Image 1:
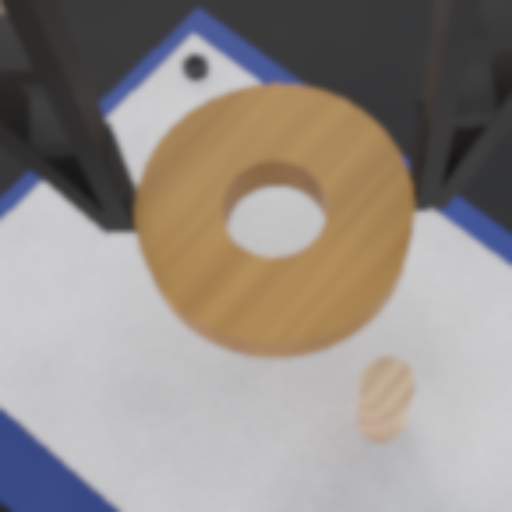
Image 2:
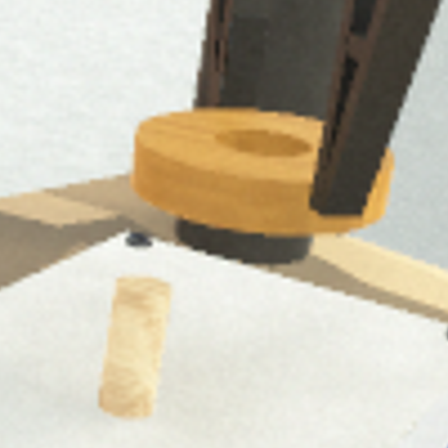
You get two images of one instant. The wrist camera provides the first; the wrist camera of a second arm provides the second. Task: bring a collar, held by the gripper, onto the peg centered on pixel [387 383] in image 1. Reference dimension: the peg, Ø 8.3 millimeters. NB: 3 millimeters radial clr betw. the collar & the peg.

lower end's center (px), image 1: x=277, y=232
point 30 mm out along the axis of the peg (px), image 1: x=402, y=305
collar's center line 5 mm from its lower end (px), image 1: x=275, y=217
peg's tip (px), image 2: x=143, y=285
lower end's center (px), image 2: x=256, y=194
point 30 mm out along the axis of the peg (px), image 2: x=176, y=73
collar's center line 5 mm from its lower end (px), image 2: x=261, y=161
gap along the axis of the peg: 0.009 m
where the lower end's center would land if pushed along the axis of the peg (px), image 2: x=245, y=253
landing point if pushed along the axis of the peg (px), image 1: x=280, y=260

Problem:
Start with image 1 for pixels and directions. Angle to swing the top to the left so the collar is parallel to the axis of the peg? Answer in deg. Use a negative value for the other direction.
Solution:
0.3

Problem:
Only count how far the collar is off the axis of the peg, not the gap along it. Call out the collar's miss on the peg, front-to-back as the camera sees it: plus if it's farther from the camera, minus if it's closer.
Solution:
+20 mm

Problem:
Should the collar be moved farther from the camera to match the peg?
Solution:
No

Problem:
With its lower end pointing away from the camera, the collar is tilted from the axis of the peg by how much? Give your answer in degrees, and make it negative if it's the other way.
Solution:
2.4

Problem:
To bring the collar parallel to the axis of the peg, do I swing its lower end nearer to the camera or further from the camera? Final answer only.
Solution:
nearer

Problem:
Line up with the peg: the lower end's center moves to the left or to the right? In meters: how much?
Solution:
0.016 m right

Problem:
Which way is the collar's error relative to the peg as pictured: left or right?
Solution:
Left
